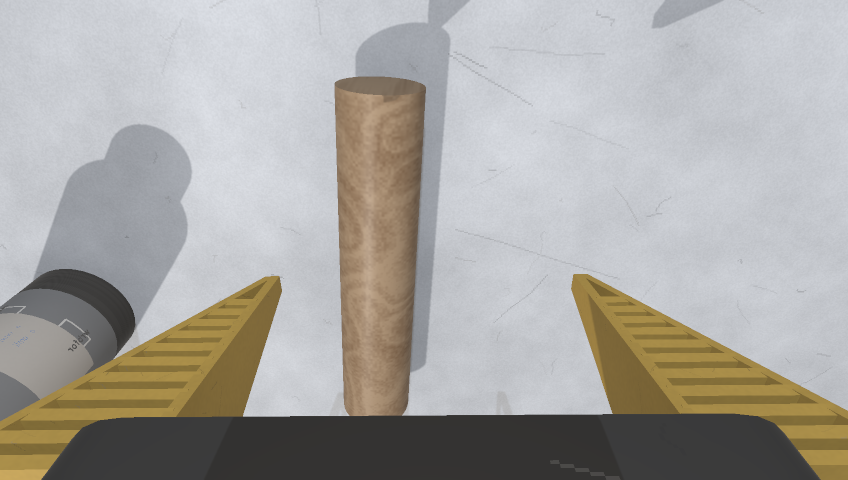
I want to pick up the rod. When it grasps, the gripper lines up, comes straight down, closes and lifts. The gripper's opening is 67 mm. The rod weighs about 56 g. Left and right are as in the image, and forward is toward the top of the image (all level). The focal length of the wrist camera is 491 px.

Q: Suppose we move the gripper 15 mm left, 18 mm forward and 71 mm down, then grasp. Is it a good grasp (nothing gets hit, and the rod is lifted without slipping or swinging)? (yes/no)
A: yes

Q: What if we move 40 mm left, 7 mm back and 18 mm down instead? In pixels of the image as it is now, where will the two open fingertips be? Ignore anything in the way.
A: (155, 269) and (403, 267)

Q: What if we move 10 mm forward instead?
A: (274, 246) and (578, 244)

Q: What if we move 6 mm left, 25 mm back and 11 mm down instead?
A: (282, 338) and (526, 336)

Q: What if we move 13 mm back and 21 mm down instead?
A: (306, 280) and (545, 278)

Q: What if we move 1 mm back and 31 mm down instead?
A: (308, 226) and (543, 224)

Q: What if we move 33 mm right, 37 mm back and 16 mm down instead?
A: (423, 358) and (651, 357)

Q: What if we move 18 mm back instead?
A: (290, 344) and (561, 342)
